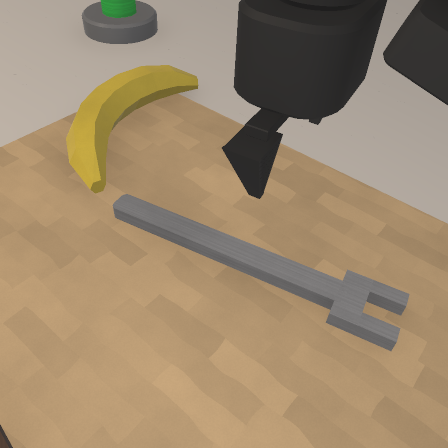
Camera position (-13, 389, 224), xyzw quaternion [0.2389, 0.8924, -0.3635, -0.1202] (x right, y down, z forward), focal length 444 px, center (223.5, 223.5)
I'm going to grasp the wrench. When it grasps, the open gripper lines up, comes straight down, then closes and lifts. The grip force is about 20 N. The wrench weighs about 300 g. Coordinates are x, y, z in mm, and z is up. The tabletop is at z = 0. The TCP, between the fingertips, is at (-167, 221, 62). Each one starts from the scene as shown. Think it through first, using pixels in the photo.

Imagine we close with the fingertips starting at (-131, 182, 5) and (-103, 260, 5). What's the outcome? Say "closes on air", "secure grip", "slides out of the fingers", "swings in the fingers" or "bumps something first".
Open fingertips: (205, 204) and (227, 296)
Their height above the table: 5 mm
Way in: clear.
The fingers overlap it by 5 mm from their tips.
Width at the pads: 26 mm
Once gripped, the pads press on it about 30° from head-on.
Weight: about 300 g
Center of mass: (257, 262), 32 mm horizontally from the middle of where it's gripped
That's more twist than the pads can resist.
Answer: swings in the fingers

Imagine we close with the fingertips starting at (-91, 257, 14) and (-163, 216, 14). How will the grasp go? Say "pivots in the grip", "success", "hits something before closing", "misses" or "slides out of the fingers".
Open fingertips: (207, 291) and (269, 209)
Their height above the table: 14 mm
Way in: clear.
Between the pads: nothing. They close 4 mm short of it.
Answer: misses

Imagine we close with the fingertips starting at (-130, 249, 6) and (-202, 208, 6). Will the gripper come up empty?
Open fingertips: (253, 266) and (303, 193)
Their height above the table: 6 mm
Way in: a finger hits the wrench at (258, 265).
Answer: Yes

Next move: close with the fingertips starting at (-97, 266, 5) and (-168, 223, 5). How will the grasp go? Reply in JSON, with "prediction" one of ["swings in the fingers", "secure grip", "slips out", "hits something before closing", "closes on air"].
Open fingertips: (224, 308) and (278, 222)
Their height above the table: 5 mm
Way in: clear.
The fingers overlap it by 5 mm from their tips.
Width at the pads: 16 mm
Once gripped, the pads press on it head-on.
Weight: about 300 g
Center of mass: (257, 262), 3 mm horizontally from the middle of where it's gripped
The pads can hold that.
Answer: {"prediction": "secure grip"}

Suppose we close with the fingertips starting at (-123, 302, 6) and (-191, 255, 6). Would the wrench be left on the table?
Open fingertips: (296, 335) and (333, 238)
Their height above the table: 6 mm
Way in: clear.
The fingers overlap it by 4 mm from their tips.
Width at the pads: 16 mm
Once gripped, the pads press on it head-on.
Weight: about 300 g
Center of mass: (257, 262), 39 mm horizontally from the middle of where it's gripped
The pads can hold that.
Answer: No.

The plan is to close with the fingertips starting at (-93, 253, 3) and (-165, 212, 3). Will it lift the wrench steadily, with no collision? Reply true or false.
Open fingertips: (207, 297) and (265, 215)
Their height above the table: 3 mm
Way in: clear.
The fingers overlap it by 7 mm from their tips.
Width at the pads: 16 mm
Once gripped, the pads press on it head-on.
Weight: about 300 g
Center of mass: (257, 262), 15 mm horizontally from the middle of where it's gripped
The pads can hold that.
Answer: true

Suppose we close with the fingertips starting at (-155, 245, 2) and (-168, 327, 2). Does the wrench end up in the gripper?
Open fingertips: (281, 251) and (384, 338)
Their height above the table: 2 mm
Way in: a finger hits the wrench at (385, 334).
Answer: No.
